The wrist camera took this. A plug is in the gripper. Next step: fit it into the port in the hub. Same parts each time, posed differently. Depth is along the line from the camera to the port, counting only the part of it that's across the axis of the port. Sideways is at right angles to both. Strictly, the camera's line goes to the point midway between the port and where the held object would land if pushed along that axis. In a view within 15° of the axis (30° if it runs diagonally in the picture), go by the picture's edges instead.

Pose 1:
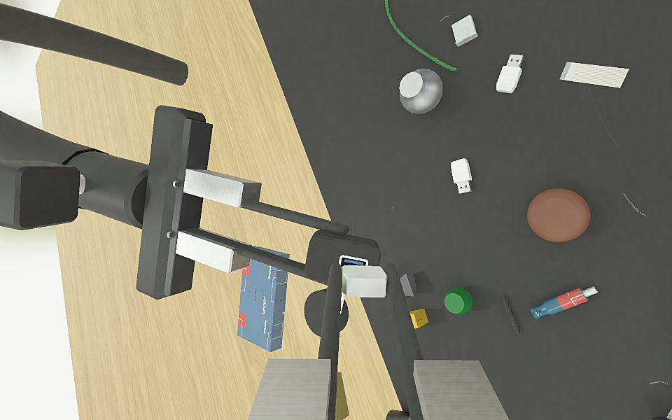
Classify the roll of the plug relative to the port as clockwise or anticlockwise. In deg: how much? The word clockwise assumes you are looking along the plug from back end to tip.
9 degrees anticlockwise
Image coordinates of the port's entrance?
(353,264)

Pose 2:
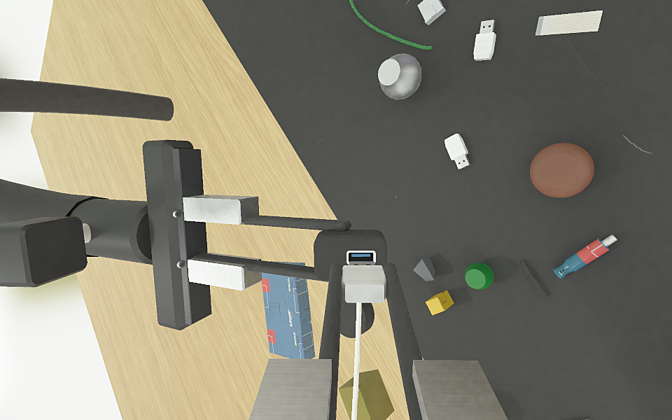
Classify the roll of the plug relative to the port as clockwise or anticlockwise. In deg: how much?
0 degrees
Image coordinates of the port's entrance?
(361,257)

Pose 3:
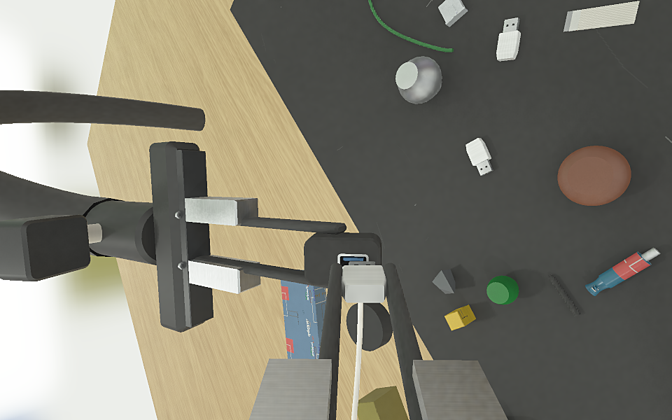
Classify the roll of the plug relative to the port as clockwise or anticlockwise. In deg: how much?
0 degrees
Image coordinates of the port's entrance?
(353,261)

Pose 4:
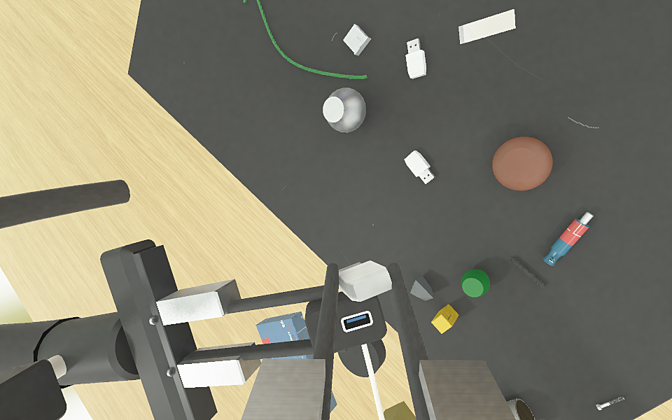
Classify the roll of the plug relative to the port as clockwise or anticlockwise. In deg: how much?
2 degrees anticlockwise
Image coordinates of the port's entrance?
(357,321)

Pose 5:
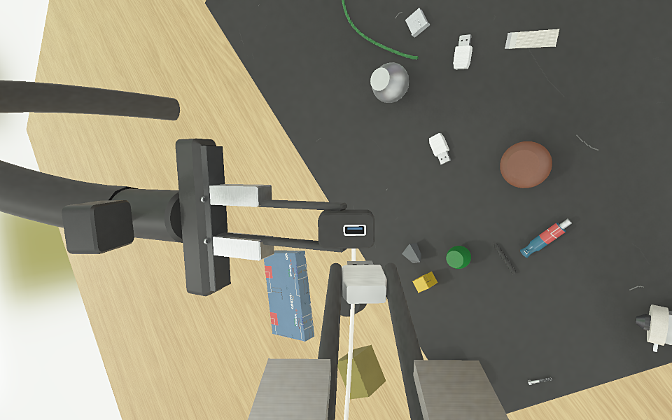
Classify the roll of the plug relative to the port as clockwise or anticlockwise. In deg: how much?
0 degrees
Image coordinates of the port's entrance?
(354,230)

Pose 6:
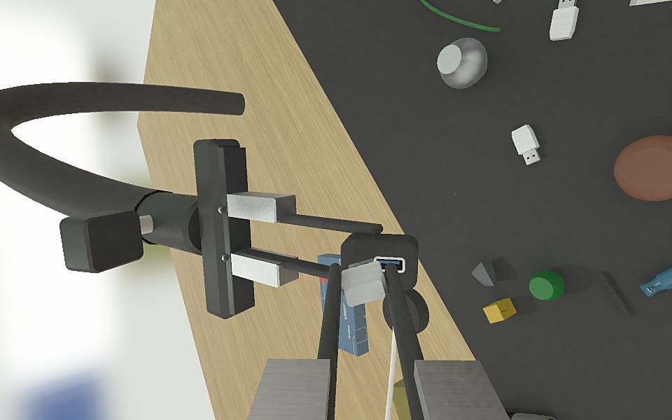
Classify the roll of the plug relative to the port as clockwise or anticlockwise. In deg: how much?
16 degrees anticlockwise
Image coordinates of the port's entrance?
(389,264)

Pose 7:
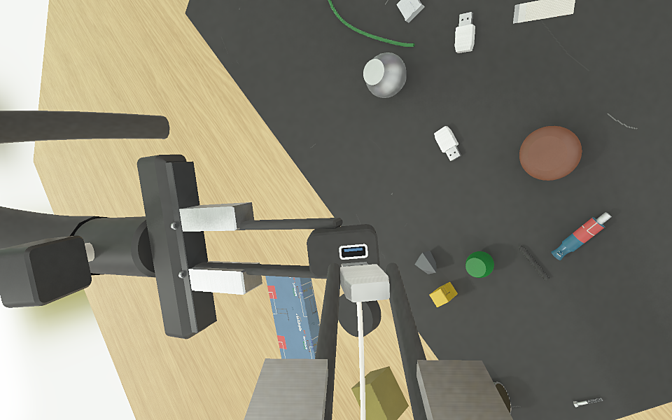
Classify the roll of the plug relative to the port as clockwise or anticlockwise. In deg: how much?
3 degrees clockwise
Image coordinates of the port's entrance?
(353,251)

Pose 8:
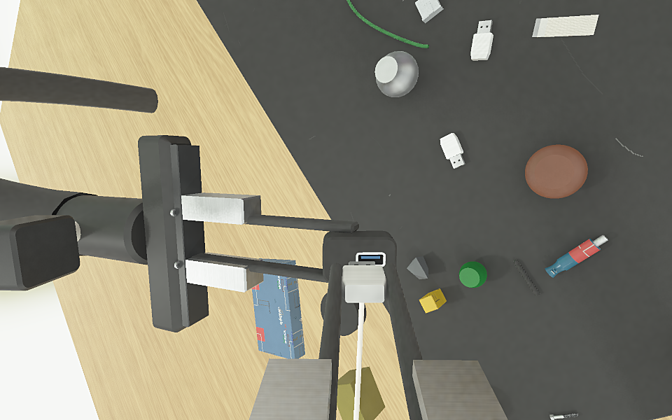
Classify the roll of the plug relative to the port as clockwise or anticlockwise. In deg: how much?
1 degree anticlockwise
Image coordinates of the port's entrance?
(370,259)
